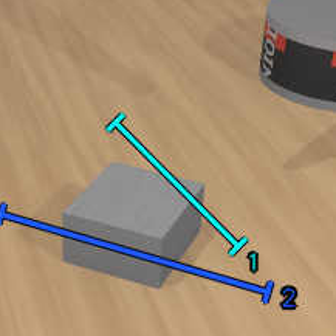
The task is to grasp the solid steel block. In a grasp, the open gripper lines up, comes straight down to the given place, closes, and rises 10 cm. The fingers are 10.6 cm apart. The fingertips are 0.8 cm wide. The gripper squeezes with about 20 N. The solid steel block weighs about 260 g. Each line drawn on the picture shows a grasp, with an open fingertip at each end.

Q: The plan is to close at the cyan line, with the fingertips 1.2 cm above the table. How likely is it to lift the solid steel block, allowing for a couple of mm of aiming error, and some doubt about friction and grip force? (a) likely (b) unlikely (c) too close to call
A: b
